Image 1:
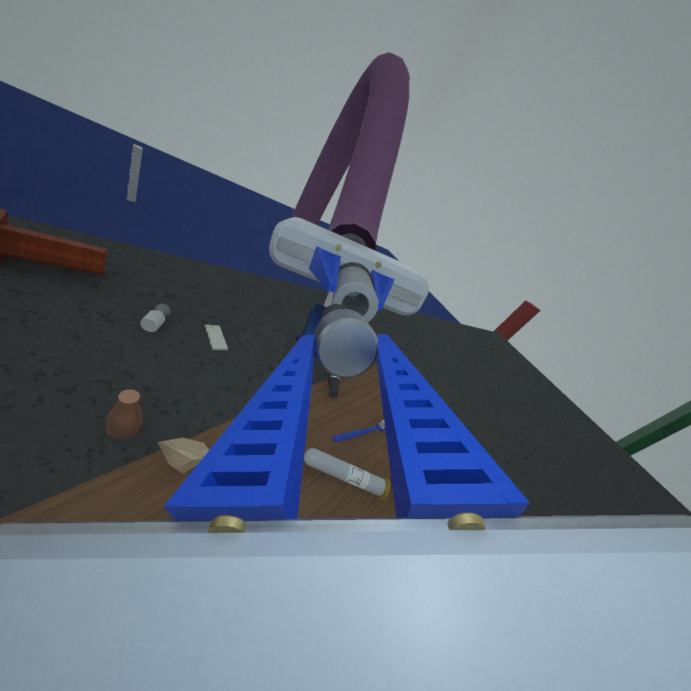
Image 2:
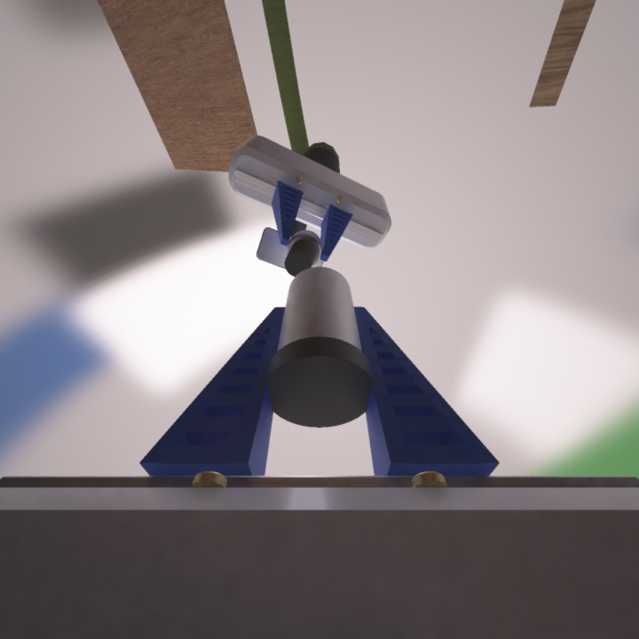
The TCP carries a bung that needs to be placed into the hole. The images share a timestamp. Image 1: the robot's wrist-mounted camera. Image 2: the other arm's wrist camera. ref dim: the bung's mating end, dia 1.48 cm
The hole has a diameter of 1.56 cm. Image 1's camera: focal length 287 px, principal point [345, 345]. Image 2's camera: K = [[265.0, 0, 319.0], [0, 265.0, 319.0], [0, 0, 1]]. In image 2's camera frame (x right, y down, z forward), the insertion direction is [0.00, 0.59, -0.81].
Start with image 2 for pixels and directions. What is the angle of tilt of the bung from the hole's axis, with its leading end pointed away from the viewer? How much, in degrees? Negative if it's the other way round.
-9

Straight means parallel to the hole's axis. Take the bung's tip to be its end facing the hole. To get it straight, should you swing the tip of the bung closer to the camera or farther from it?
farther

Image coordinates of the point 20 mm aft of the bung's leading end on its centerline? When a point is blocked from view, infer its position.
[302, 255]

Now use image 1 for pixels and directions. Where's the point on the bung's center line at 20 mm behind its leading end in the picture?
[340, 329]

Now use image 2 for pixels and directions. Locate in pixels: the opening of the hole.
[319, 295]

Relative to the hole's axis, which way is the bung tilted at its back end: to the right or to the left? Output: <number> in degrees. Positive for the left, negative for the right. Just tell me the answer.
-4

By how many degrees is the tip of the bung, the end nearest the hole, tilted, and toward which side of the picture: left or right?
4° to the left

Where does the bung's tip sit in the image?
[297, 264]

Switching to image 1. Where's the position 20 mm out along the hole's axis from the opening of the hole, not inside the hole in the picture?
[357, 318]

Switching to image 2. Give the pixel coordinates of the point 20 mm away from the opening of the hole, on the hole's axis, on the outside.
[319, 273]

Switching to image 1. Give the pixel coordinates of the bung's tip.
[335, 317]

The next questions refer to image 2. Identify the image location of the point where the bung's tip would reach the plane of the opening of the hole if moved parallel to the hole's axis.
[293, 292]

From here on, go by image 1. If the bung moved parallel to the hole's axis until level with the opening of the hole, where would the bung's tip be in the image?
[336, 300]

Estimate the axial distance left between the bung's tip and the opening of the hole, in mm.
27.6

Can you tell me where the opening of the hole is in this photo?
[355, 305]

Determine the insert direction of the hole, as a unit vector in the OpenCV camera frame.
[-0.01, -0.45, 0.90]
